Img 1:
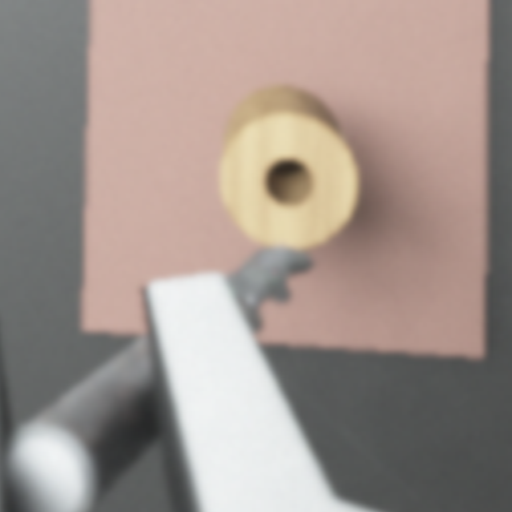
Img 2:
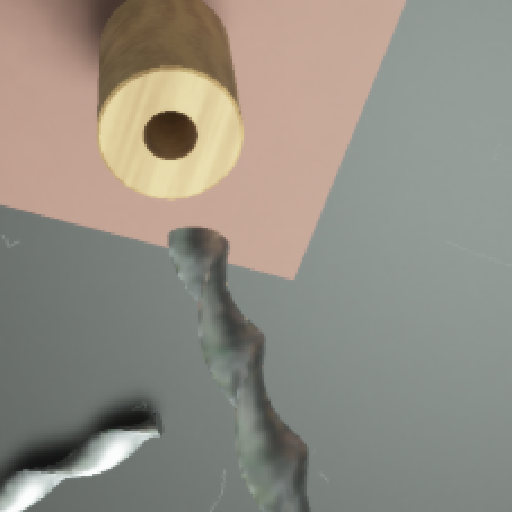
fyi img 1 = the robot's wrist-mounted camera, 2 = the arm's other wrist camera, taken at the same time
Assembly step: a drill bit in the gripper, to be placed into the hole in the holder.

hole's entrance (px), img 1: (288, 182)
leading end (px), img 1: (287, 263)
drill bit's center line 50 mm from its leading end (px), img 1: (177, 360)
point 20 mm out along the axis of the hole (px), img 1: (293, 216)
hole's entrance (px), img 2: (170, 135)
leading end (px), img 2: (195, 237)
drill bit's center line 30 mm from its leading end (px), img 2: (266, 435)
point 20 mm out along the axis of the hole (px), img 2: (175, 210)
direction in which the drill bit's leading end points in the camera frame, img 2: [-0.30, -0.56, 0.77]
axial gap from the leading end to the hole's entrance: 30.7 mm
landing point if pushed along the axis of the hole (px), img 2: (185, 117)
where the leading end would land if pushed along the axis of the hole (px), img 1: (280, 203)
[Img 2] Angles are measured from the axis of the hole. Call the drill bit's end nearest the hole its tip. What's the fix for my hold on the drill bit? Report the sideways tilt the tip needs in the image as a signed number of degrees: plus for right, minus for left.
9°
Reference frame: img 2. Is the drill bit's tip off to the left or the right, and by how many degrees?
The left, 9°
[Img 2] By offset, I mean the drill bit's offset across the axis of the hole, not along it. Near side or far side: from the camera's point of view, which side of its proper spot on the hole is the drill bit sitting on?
Near side
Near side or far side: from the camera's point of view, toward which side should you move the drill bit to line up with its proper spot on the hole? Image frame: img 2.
Far side
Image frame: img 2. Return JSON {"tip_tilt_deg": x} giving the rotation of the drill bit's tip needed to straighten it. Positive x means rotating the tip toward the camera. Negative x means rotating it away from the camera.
{"tip_tilt_deg": -9}
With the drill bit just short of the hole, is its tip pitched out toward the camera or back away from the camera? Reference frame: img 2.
Out toward the camera
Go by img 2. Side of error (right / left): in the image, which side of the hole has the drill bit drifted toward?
Right
